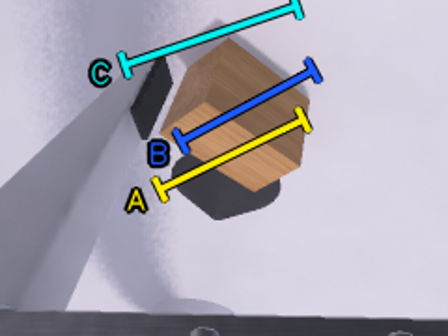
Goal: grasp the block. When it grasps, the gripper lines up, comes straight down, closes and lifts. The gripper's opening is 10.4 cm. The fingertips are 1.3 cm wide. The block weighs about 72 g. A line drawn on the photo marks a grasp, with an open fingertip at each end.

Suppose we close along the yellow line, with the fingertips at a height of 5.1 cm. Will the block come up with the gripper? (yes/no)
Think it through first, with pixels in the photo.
Open fingertips: [160, 189] and [303, 119]
Way in: clear.
Between the pads: nothing. They close 0.3 cm short of it.
Answer: no
